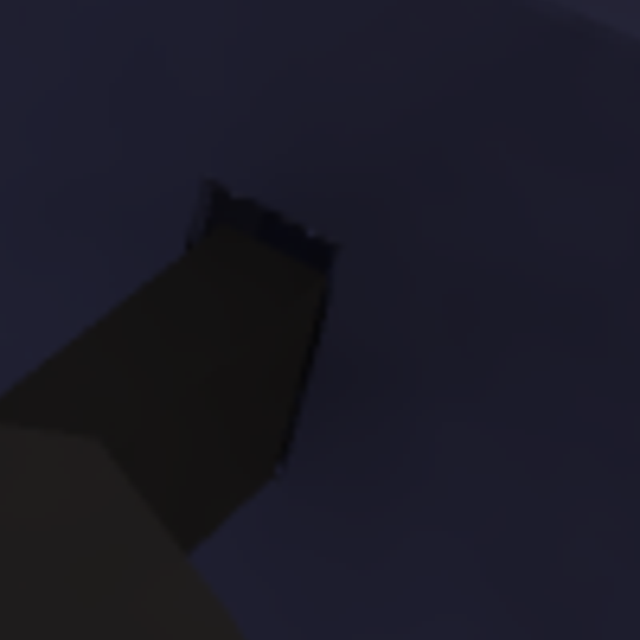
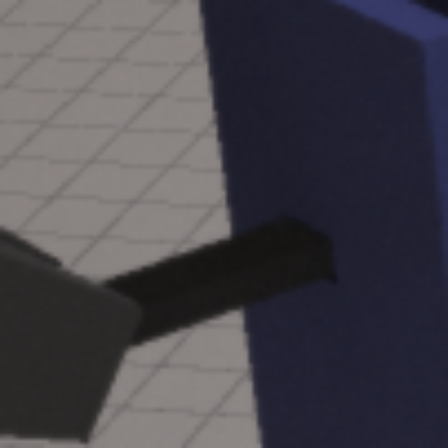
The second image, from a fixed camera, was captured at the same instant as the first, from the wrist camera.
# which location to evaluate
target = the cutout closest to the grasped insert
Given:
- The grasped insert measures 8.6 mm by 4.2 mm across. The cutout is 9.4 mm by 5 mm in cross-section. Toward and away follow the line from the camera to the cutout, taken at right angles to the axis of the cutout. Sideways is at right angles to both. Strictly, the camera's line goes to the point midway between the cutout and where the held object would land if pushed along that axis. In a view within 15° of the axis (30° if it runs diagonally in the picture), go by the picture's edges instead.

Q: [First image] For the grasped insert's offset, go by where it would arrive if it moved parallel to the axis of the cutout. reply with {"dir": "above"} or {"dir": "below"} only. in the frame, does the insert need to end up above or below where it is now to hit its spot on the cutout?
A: {"dir": "above"}
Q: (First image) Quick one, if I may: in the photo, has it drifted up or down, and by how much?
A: Down, 0.7 mm
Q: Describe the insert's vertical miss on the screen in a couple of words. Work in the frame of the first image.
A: Too far down
